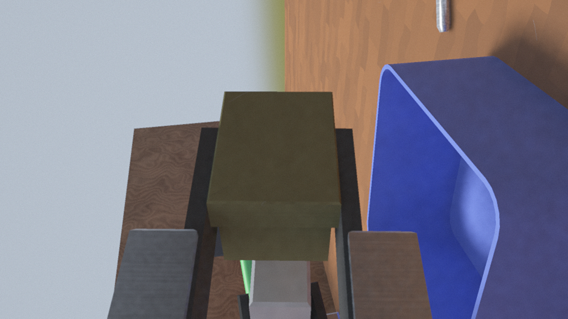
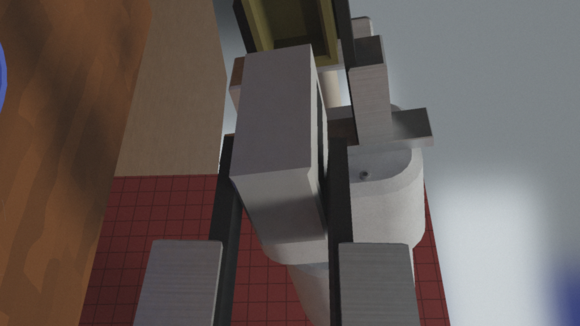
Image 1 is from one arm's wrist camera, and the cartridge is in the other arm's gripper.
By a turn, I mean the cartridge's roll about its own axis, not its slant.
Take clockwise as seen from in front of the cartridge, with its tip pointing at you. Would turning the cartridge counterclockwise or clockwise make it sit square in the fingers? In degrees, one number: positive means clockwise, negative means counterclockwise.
-11.5
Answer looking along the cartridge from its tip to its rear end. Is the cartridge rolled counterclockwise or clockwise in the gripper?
clockwise
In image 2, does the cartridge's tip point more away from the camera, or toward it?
away
